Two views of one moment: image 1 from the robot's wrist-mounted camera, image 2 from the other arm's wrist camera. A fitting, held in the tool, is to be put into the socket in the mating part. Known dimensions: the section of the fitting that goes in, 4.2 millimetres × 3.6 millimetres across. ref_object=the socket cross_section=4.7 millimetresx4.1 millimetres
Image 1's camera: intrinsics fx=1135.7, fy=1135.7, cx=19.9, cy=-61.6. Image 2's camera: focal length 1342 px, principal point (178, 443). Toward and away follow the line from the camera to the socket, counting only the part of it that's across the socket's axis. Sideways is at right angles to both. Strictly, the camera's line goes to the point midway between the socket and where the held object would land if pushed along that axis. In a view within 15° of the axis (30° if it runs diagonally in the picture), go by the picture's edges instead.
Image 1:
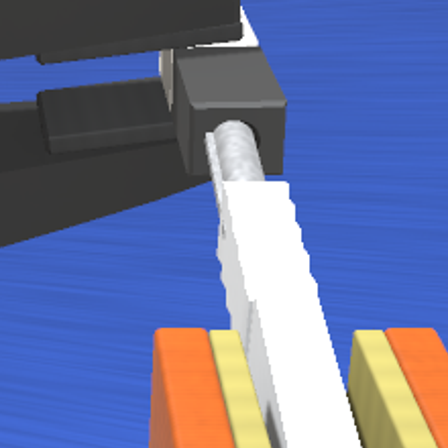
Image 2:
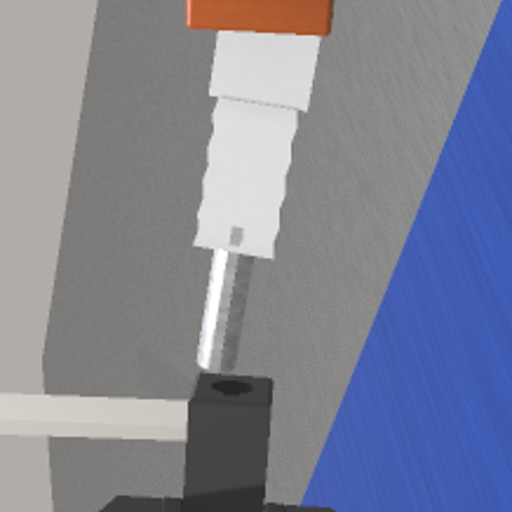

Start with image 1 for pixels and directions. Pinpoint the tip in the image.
(232, 137)
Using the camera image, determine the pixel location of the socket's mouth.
(237, 141)
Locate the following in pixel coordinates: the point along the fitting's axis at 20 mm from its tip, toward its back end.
(269, 297)
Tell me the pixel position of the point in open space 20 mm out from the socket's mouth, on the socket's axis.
(287, 275)
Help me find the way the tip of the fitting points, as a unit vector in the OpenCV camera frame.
[0.04, -0.41, 0.91]
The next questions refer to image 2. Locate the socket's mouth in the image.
(232, 387)
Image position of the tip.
(215, 365)
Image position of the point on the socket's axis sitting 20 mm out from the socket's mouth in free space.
(246, 169)
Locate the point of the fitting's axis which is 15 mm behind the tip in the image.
(242, 205)
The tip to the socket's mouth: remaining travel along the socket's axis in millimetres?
2.2 mm
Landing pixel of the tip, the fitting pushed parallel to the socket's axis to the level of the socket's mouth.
(214, 388)
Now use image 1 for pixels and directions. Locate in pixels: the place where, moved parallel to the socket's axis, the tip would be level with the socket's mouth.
(227, 125)
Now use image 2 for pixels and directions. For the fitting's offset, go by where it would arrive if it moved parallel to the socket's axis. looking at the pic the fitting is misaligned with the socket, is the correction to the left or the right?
to the right
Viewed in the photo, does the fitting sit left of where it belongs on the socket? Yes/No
Yes
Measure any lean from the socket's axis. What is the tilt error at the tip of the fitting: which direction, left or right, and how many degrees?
Left, 6°
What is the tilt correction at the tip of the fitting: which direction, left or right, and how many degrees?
Right, 6°
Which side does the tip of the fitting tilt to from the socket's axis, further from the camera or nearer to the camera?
Further
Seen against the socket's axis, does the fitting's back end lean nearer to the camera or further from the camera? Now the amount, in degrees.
Nearer, 2°
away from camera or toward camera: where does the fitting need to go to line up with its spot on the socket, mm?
away from camera, 0.9 mm
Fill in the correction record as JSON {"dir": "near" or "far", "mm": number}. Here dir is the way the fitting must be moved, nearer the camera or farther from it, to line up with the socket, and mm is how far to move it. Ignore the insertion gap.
{"dir": "far", "mm": 0.9}
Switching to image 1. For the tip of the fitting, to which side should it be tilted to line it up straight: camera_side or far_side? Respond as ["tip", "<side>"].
["tip", "far_side"]
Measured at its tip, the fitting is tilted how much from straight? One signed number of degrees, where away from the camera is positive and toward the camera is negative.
-5°
